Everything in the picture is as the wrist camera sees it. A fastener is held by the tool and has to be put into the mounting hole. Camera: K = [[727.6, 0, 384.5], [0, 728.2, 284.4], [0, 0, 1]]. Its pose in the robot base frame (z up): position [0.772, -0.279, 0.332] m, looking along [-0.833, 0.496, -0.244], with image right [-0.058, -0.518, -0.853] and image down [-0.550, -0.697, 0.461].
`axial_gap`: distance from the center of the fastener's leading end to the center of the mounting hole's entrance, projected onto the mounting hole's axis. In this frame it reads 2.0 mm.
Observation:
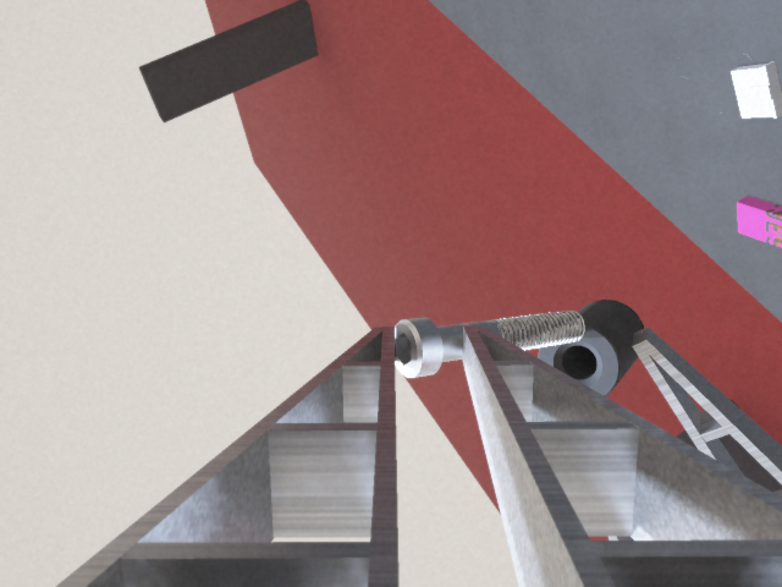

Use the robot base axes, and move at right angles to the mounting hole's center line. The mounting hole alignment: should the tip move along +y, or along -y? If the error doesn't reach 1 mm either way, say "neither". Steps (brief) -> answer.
Move right ≈ 0.7 mm, along [0.30, -0.76, -0.58]
Move toward the bottom of the picture ≈ 10.1 mm, along [-0.70, -0.59, 0.40]
y: 0.7 × -0.76 + 10.1 × -0.59 = -6.5 mm
=> -y

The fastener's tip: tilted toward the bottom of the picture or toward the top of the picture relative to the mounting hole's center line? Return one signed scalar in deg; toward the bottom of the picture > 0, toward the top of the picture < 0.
1

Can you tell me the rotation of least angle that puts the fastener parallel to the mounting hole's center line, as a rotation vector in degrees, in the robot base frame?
[22, 17, -13]

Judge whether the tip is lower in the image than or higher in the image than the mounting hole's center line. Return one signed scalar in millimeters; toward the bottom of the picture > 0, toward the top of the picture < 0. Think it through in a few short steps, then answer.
Tip at (574, 325), mounting hole at (577, 364)
Gap along the axis ≈ 2.0 mm
Pushed straight in, it lands at (576, 324)
Its miss has a component of 39.8 px toward the top of the picture
Scale that way ≈ 3.93 px/mm
Offset = 39.8 / 3.93 = 10.1 mm
=> -10.1

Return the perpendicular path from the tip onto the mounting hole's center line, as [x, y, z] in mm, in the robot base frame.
[-6.9, -6.5, 3.7]

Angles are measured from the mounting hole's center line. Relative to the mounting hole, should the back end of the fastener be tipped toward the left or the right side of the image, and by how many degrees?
Toward the right side, 31 degrees

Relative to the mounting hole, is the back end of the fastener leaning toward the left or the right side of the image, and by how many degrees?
Toward the left side, 31 degrees
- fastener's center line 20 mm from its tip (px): (509, 334)
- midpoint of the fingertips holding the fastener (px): (428, 343)
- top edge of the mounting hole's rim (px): (578, 347)
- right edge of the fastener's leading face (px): (585, 329)
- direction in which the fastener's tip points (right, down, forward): [0.87, -0.07, 0.49]
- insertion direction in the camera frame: [0.50, -0.17, 0.85]
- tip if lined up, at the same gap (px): (575, 366)
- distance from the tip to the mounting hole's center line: 10.2 mm
